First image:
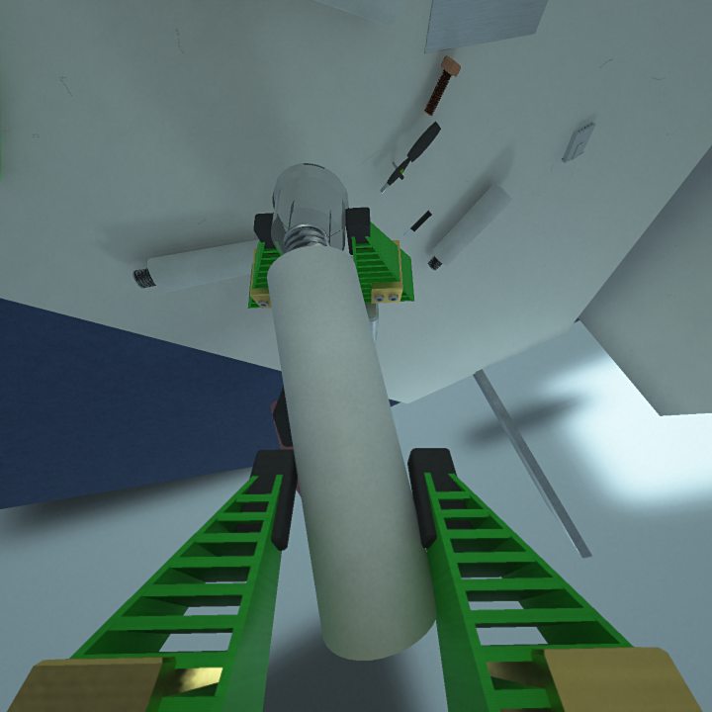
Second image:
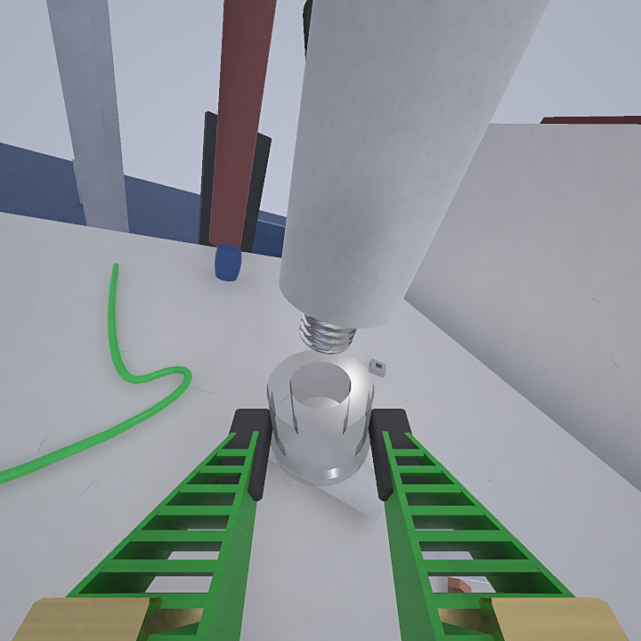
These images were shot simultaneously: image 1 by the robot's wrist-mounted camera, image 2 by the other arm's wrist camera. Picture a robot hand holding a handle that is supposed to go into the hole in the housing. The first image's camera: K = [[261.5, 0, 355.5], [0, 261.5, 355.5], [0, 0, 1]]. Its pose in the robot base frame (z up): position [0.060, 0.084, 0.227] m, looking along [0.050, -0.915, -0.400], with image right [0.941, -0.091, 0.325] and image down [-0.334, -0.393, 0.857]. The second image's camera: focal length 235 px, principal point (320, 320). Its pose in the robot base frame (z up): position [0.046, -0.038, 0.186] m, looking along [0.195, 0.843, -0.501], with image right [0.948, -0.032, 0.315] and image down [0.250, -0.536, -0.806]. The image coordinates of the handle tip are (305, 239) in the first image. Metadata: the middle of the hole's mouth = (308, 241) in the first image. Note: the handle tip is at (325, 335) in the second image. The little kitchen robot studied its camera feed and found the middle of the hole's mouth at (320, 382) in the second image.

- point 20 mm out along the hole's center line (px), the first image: (305, 280)
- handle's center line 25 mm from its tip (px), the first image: (317, 300)
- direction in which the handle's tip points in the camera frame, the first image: [-0.22, -0.93, 0.30]
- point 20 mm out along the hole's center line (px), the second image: (320, 322)
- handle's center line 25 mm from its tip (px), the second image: (349, 254)
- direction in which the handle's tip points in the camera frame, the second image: [-0.20, 0.76, 0.61]
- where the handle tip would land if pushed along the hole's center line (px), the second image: (325, 359)
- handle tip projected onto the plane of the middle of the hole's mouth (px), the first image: (307, 220)
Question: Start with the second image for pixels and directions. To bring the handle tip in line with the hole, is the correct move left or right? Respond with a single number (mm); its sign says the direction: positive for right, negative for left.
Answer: -1.3
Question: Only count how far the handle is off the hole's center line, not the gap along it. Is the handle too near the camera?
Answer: No
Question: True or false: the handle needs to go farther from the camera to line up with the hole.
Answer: False
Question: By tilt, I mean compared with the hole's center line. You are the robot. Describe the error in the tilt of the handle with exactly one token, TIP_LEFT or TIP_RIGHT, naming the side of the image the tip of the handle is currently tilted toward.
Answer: TIP_LEFT
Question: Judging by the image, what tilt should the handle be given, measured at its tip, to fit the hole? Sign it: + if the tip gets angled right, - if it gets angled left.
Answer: 12°
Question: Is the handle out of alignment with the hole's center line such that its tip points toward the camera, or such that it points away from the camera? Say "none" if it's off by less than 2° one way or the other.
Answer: away
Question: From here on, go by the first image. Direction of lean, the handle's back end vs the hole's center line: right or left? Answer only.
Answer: right
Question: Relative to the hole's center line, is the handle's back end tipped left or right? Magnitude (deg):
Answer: right, 13°
